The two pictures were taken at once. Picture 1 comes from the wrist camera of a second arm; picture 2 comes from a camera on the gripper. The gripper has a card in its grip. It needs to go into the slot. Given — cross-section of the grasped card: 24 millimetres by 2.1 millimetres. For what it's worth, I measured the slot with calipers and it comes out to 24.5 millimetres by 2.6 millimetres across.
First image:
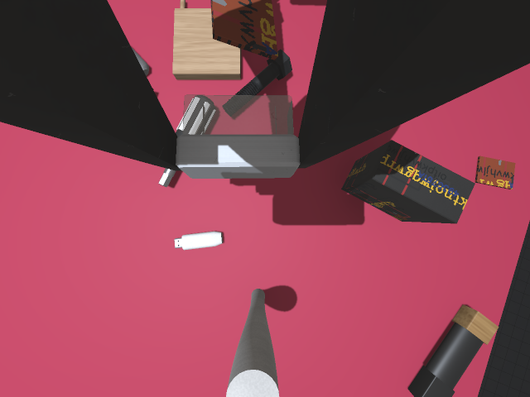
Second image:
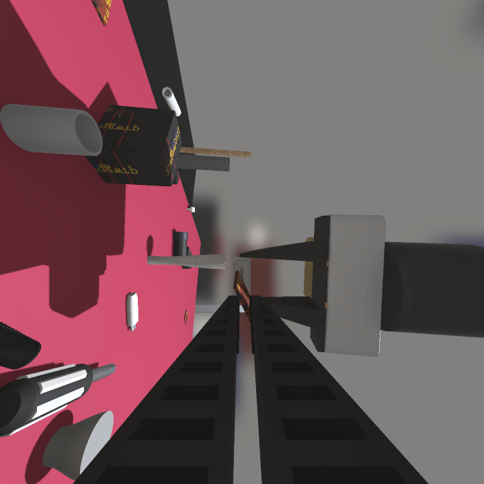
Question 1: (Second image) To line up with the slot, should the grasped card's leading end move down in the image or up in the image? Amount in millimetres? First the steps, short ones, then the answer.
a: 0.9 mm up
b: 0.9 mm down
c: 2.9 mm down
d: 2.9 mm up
Leading end at (244, 286), slot at (241, 283)
Gap along the axis ≈ 20.9 mm
Pushed straight in, it lands at (243, 279)
Its miss has a component of 3.6 px up in the image
Scale that way ≈ 1.26 px/mm
Offset = 3.6 / 1.26 = 2.9 mm
Answer: c

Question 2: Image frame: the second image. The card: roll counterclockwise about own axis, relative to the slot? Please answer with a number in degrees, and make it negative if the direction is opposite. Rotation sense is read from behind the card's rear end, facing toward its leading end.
25

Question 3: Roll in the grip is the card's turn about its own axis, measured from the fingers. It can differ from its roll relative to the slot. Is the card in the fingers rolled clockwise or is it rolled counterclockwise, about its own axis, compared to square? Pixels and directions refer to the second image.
counterclockwise

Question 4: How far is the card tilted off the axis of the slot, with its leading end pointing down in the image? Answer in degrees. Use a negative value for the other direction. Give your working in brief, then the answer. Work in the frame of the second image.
Leading end at (244, 286)
30 mm back along its center line: (245, 306)
If it were straight, that would be at (245, 302)
The difference has a component of 4.1 px down in the image
At about 1.94 px/mm, that's 4.1 / 1.94 = 2.1 mm
Its rear end leans asin(2.1 / 30) = 4° that way, so its leading end points up in the image
Answer: -4

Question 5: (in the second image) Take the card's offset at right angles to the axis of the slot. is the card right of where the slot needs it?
yes

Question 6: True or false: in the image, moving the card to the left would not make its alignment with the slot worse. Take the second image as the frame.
True
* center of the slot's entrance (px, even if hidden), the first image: (240, 106)
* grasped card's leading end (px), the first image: (247, 48)
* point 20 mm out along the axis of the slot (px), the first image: (239, 55)
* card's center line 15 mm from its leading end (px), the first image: (244, 12)
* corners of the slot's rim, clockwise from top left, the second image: (239, 267), (243, 267), (243, 298), (239, 298)
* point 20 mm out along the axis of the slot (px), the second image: (241, 290)
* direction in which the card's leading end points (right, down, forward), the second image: [0.00, -0.10, 1.00]
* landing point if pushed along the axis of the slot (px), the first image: (248, 102)

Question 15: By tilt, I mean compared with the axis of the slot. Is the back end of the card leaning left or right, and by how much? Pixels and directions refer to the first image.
Left, 4°
